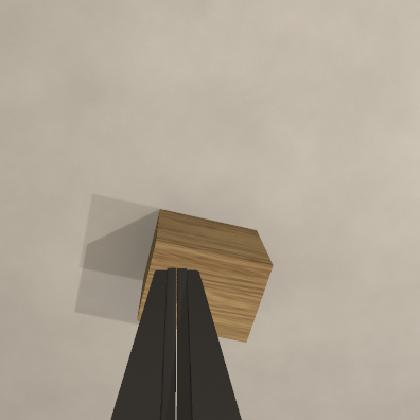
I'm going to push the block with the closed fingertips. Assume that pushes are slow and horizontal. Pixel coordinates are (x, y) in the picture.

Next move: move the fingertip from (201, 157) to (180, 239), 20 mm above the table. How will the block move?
It slides, and turns counterclockwise by about 20° (seen from above).

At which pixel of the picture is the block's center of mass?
(200, 272)
